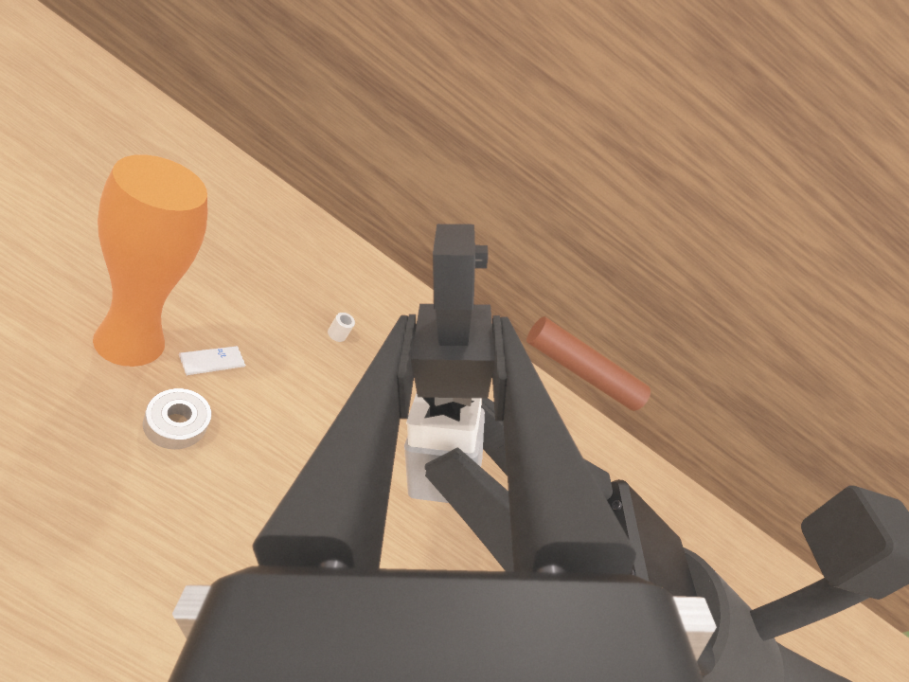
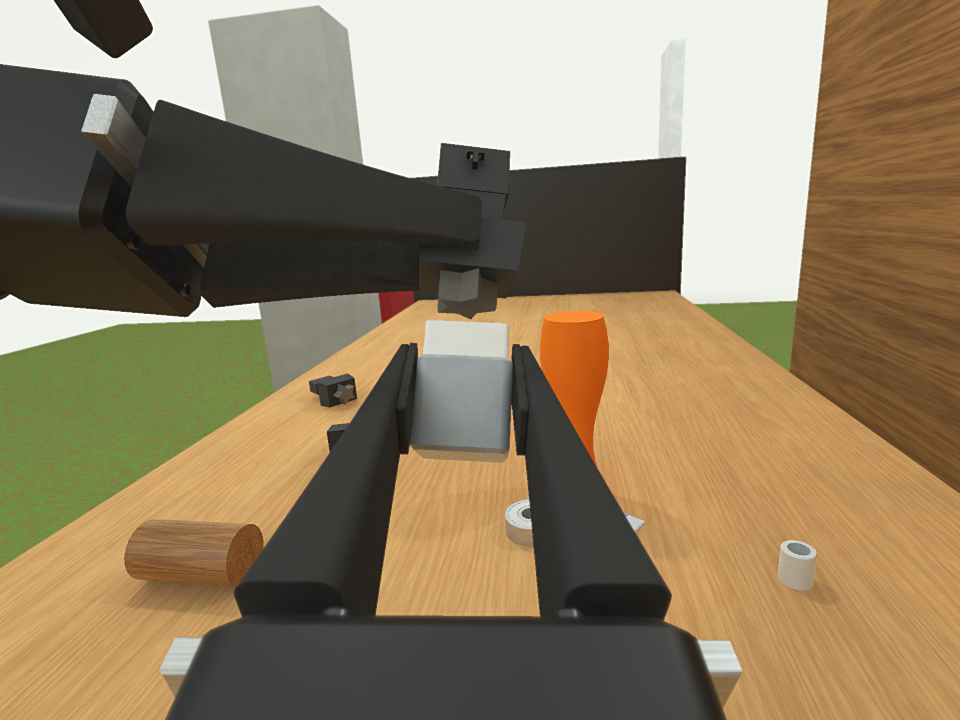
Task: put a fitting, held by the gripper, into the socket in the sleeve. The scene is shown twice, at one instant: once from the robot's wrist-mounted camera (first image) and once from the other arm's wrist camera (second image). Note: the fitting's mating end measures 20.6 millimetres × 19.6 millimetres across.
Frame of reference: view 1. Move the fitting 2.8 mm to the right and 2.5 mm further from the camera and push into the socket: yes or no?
No. That move goes the wrong way. Turn the fitting 7 degrees clockwise, as seen from its rear end. Shift the fitting 2.8 mm to the left and 2.5 mm further from the camera. Then push it straight in.
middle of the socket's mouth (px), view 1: [445, 404]
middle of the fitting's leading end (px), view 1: [453, 391]
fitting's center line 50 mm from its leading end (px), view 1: [454, 265]
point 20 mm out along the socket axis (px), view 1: [445, 361]
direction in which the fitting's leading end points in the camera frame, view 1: [-0.01, 0.84, 0.55]
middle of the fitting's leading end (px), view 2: [464, 308]
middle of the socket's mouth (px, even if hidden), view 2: [469, 335]
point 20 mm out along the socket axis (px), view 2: [472, 280]
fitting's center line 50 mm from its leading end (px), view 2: [472, 178]
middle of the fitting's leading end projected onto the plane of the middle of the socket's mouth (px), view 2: [462, 331]
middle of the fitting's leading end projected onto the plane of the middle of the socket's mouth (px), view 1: [453, 408]
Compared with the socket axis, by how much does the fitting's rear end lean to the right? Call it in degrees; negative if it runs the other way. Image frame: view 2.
0
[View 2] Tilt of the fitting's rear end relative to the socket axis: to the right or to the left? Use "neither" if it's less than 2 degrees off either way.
neither
